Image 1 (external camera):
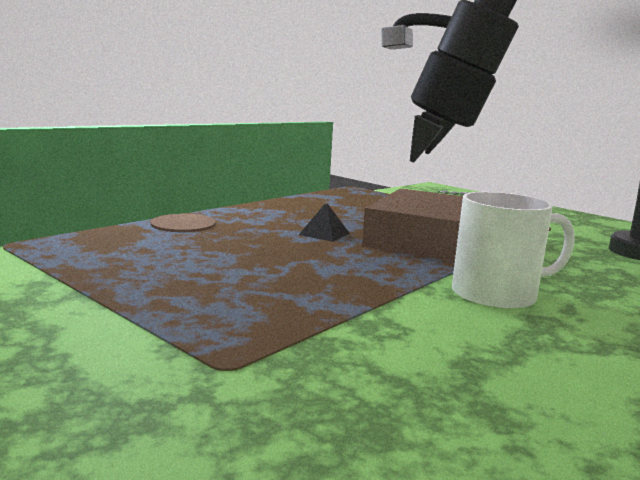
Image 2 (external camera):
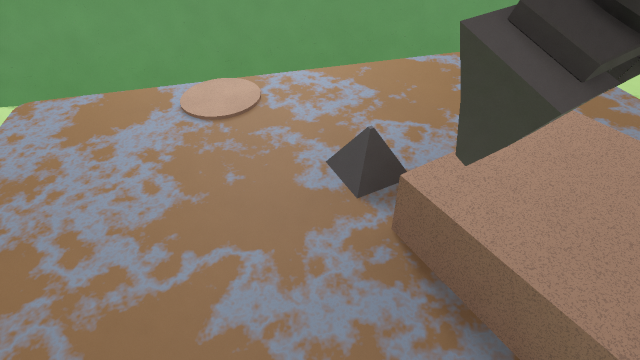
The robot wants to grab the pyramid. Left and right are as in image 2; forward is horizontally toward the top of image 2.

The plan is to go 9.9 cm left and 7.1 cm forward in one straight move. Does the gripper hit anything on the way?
No
